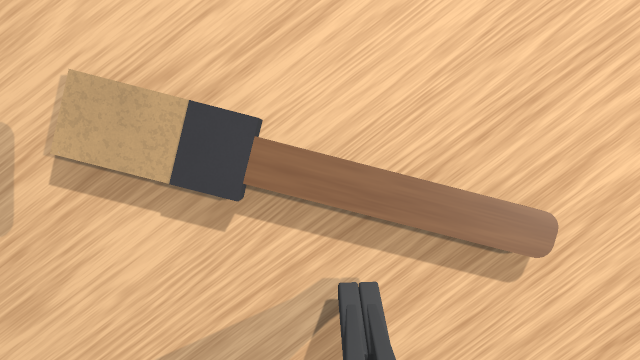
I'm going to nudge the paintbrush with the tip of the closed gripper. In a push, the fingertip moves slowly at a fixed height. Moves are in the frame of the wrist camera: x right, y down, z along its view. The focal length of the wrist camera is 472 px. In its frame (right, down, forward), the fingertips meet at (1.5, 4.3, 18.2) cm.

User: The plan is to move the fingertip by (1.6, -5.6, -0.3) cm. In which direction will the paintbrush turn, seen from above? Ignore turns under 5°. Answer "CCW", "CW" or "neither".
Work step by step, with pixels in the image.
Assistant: The push goes from (357, 291) to (399, 146).
In the image, it goes mostly up.
The center of mass is at (278, 166).
The push's line passes right of the center of mass.
Pushing up, right of the center of mass, turns it counterclockwise.
Answer: CCW
